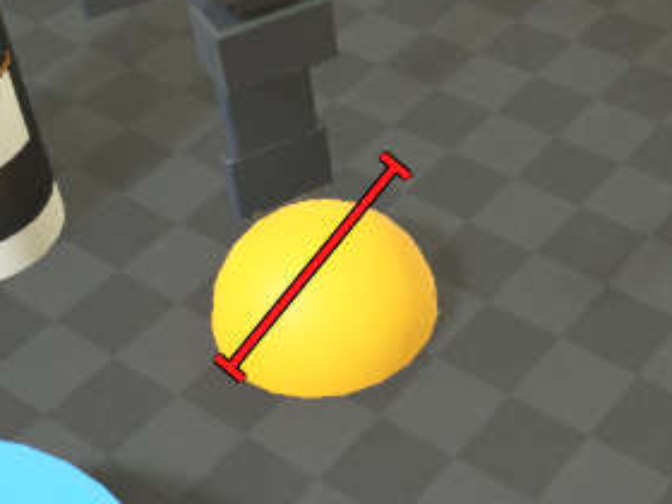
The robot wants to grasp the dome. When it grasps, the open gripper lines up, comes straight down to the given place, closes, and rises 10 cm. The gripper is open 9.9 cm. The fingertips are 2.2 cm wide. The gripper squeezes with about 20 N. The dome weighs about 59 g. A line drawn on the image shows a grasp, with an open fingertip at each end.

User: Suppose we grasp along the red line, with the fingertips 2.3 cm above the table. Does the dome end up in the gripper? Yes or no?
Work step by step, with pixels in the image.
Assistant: Open fingertips: [229, 368] and [395, 166]
Way in: clear.
The fingers overlap it by 1.3 cm from their tips.
They meet a corner or a slope.
That's too steep for friction to hold.
Answer: No
